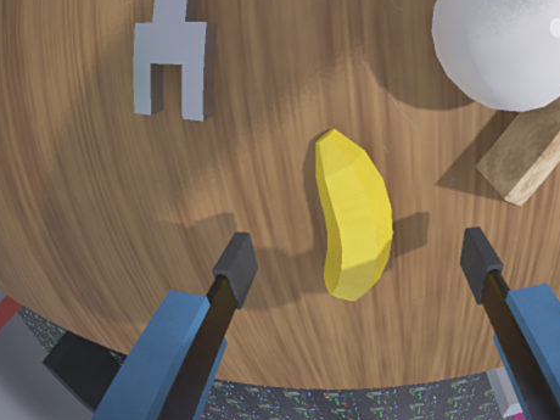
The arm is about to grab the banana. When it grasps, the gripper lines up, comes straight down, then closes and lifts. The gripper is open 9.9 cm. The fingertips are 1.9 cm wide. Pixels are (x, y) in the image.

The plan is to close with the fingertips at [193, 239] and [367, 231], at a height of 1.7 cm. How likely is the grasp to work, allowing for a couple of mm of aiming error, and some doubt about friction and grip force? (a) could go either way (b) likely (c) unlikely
c
